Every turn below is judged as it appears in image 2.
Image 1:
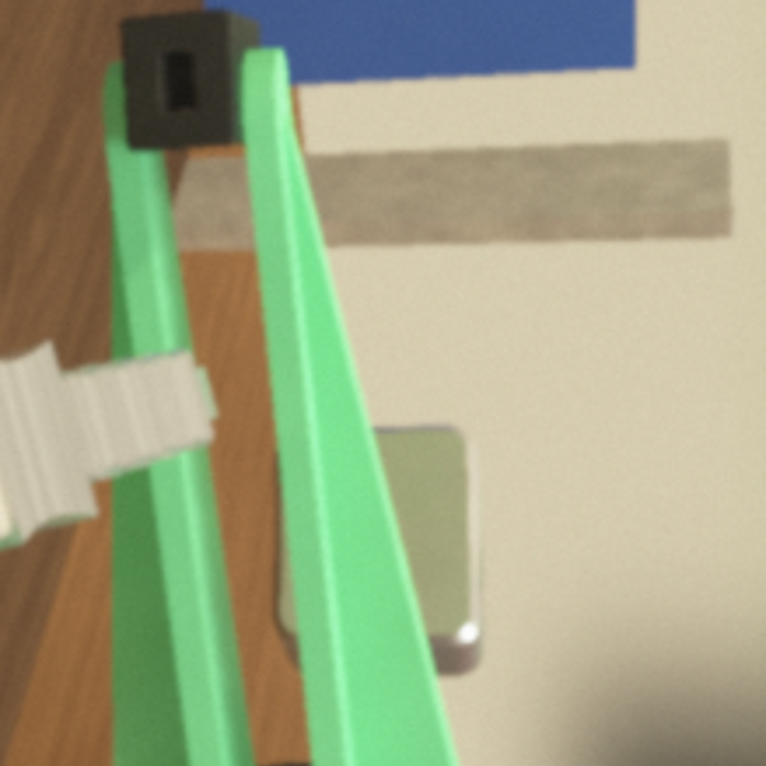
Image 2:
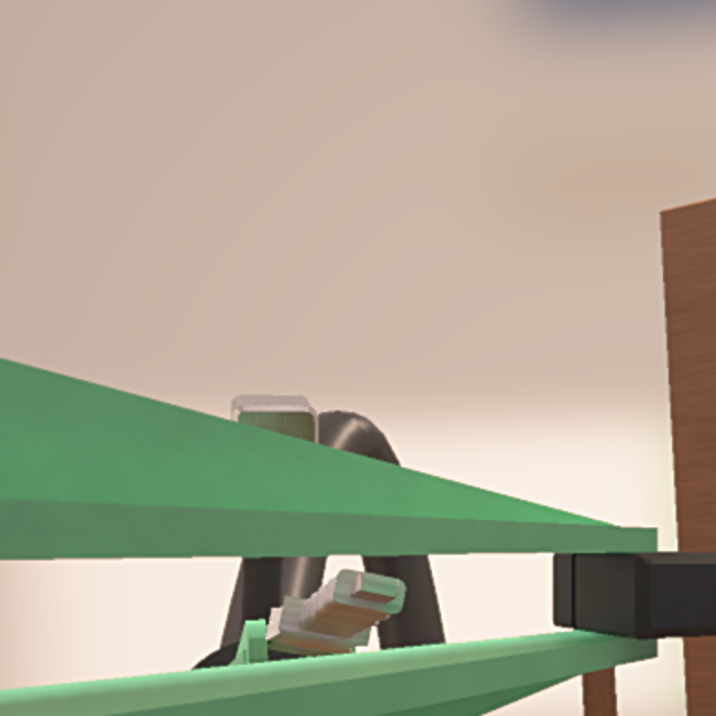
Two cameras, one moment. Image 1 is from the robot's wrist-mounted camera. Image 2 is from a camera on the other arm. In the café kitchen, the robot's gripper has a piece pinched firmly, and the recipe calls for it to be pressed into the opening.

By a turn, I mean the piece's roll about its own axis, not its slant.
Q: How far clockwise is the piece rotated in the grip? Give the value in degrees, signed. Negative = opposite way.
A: 14

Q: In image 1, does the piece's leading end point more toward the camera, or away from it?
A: away

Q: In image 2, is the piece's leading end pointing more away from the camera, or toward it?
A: toward

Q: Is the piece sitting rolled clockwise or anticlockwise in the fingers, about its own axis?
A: clockwise
